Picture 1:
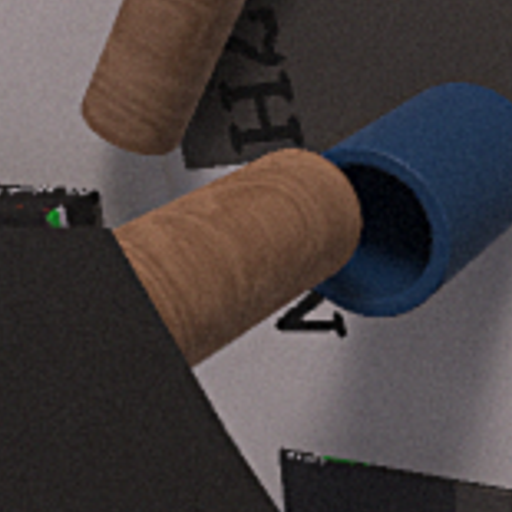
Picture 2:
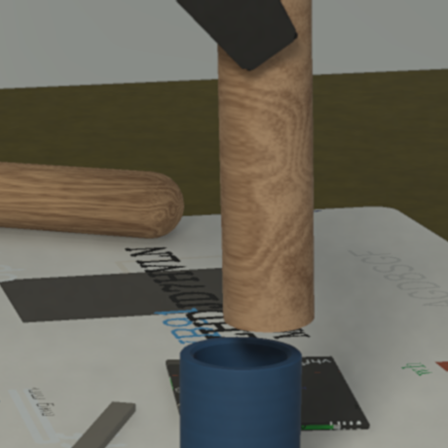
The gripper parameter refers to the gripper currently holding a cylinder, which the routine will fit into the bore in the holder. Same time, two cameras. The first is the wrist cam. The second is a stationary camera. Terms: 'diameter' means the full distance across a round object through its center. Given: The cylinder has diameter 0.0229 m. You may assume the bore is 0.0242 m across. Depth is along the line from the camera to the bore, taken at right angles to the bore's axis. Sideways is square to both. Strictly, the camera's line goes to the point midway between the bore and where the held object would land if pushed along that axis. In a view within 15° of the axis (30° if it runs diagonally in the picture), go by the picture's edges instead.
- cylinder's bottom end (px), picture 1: [297, 215]
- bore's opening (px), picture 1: [363, 234]
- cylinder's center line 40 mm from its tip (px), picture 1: [178, 284]
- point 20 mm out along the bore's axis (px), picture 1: [310, 273]
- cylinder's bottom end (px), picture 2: [268, 317]
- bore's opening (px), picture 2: [240, 352]
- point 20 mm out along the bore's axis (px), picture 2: [241, 277]
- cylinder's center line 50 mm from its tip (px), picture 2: [265, 123]
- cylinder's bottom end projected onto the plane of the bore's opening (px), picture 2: [268, 359]
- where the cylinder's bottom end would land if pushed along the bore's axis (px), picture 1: [327, 195]
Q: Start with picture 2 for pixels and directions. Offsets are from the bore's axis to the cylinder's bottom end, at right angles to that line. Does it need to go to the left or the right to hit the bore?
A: left
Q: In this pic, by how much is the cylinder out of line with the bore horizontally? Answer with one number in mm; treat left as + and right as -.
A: -7.0 mm
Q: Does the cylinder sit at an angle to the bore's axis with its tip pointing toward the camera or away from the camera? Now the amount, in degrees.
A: away, 3.7 degrees
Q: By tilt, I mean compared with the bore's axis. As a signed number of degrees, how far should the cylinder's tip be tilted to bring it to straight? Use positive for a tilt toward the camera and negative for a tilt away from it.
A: +3.7°
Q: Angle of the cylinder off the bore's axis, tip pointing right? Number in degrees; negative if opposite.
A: 1.5
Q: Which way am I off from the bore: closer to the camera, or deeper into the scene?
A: Closer to the camera.
